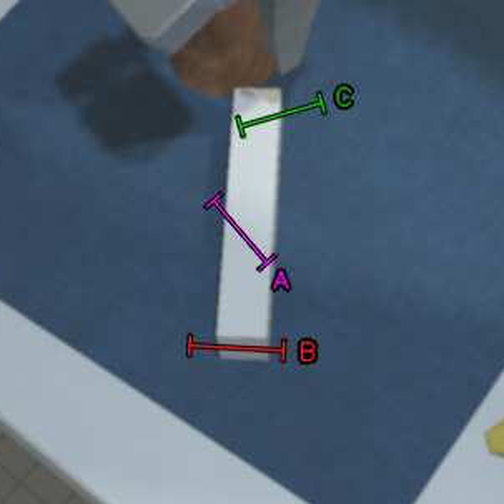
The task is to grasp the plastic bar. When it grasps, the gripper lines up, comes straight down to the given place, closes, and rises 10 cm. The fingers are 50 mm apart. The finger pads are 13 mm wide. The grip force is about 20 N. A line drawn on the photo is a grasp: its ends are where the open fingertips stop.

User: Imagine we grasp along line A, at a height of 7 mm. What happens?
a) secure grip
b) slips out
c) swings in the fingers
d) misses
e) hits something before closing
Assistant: e
